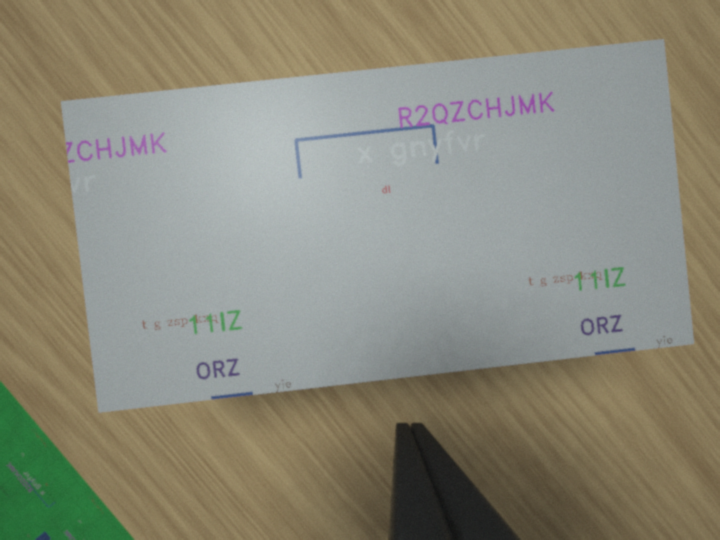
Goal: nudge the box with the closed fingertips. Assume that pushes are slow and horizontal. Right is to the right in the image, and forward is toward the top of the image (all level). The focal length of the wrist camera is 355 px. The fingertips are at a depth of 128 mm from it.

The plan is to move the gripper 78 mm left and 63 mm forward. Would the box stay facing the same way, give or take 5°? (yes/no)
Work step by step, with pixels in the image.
The push goes from [408, 444] to [189, 269].
In the image, it goes mostly left.
The center of mass is at [376, 234].
The push's line passes below the center of mass.
Pushing left, below the center of mass, turns it clockwise.
Answer: no
